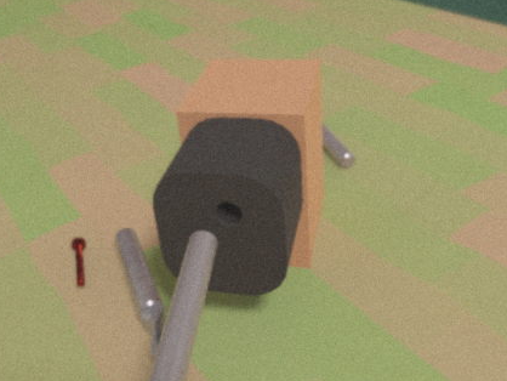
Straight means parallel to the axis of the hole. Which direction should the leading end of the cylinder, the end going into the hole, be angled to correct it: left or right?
right
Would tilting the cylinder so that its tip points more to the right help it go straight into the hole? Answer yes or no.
yes
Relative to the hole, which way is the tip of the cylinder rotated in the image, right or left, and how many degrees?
Left, 6.0 degrees
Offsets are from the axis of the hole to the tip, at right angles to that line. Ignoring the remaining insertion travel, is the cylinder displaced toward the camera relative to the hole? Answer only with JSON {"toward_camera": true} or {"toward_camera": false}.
{"toward_camera": true}
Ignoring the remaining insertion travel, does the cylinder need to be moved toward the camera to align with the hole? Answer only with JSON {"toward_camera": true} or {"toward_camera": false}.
{"toward_camera": false}
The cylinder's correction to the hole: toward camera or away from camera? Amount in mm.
Away from camera, 2.5 mm.
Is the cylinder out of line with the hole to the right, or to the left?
left
